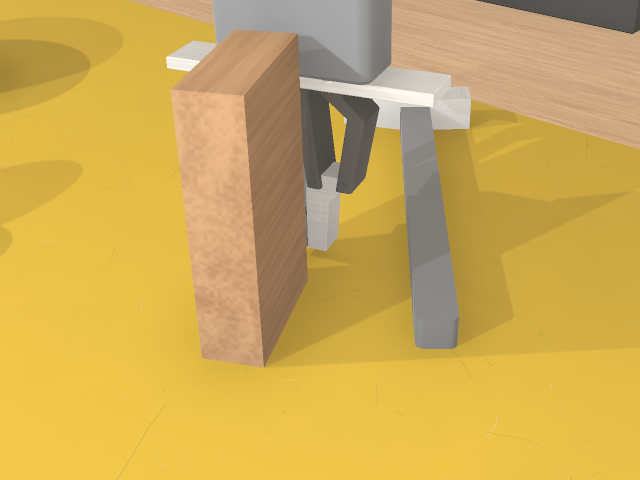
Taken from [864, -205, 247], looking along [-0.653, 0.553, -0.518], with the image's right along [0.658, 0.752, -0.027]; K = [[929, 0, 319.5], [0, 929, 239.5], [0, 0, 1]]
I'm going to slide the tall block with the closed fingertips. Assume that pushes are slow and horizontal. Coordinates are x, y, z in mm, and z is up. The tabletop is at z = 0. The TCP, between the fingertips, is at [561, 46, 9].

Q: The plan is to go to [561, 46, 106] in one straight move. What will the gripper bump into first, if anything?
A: Nothing

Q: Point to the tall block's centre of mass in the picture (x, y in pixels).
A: [249, 198]
